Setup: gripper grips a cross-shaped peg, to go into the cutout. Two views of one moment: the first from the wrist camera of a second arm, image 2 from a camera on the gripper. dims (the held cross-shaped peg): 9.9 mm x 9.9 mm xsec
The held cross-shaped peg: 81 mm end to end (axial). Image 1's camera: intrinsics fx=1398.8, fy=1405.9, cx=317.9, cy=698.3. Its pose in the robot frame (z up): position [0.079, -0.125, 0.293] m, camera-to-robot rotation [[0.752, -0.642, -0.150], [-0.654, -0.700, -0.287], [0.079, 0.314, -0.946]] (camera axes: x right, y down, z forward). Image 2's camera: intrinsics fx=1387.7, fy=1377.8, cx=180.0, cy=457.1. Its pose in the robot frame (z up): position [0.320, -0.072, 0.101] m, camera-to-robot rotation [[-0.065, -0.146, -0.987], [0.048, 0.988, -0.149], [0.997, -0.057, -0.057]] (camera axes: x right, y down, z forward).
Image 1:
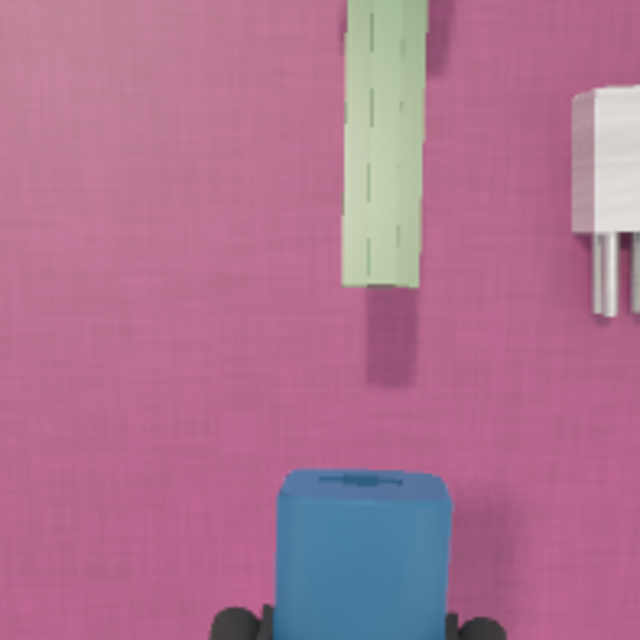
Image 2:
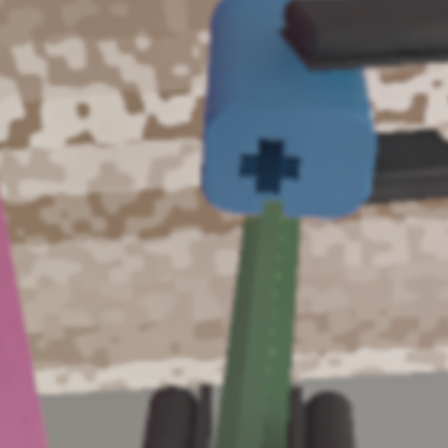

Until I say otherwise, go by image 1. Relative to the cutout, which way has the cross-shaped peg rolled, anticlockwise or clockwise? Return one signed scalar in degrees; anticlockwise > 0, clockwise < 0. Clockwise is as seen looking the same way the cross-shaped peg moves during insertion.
2
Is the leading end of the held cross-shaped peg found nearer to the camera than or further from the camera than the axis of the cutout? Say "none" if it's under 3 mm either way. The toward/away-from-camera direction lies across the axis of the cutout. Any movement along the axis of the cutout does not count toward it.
none
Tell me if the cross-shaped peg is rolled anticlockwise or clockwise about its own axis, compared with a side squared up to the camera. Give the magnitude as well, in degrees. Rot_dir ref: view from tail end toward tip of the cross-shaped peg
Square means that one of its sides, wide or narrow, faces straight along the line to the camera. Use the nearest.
2° anticlockwise
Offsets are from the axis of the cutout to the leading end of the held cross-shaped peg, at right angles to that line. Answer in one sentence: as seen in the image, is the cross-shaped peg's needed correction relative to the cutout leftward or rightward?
Its needed correction is leftward.
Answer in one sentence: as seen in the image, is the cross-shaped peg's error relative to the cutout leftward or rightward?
Its error is rightward.
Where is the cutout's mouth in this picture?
(360, 480)
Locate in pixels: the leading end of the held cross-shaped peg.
(380, 286)
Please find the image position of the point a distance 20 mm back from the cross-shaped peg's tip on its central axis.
(383, 122)
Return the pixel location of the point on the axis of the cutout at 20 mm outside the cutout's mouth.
(367, 326)
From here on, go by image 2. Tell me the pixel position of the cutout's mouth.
(269, 166)
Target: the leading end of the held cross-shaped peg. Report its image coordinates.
(272, 226)
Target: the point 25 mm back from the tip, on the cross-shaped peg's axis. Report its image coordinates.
(264, 306)
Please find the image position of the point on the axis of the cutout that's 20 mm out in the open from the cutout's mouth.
(270, 219)
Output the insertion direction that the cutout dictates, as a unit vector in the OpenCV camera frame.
[0.04, -0.62, 0.78]
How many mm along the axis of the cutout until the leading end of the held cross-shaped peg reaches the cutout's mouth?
25.0 mm
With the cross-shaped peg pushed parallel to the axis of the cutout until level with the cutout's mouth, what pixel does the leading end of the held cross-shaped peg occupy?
(271, 159)
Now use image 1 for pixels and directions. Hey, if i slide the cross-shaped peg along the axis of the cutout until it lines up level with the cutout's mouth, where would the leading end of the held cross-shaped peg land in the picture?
(371, 480)
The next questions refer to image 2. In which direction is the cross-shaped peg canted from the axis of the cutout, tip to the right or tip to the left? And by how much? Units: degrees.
3° right
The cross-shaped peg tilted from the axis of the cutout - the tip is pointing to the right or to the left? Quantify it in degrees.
3° right
